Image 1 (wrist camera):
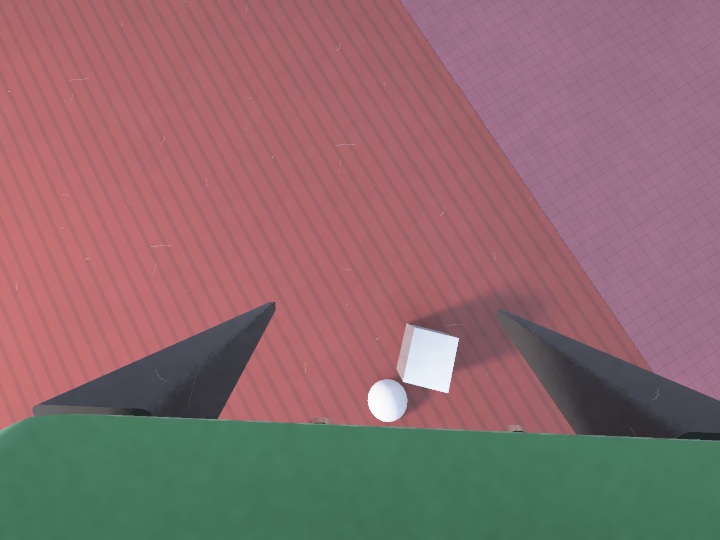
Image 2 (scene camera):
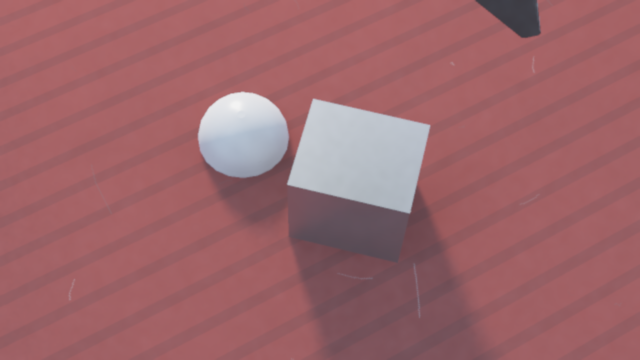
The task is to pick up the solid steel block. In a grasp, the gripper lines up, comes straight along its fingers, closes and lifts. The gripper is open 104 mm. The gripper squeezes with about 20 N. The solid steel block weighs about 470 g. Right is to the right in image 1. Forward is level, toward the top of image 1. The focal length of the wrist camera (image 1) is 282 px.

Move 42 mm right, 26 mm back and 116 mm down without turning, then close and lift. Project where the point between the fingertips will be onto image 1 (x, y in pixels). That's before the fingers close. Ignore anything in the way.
[424, 336]

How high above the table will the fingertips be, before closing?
12 mm

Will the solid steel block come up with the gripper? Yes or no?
Yes

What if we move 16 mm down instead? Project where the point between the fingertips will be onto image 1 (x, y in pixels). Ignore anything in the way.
[383, 308]

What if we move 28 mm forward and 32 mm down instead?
[380, 261]

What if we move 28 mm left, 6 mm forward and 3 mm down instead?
[327, 297]

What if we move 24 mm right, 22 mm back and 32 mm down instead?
[424, 346]

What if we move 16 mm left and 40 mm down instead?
[353, 307]

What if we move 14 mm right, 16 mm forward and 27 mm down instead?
[405, 279]

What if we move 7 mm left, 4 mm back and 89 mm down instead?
[367, 311]

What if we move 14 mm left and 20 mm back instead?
[355, 352]
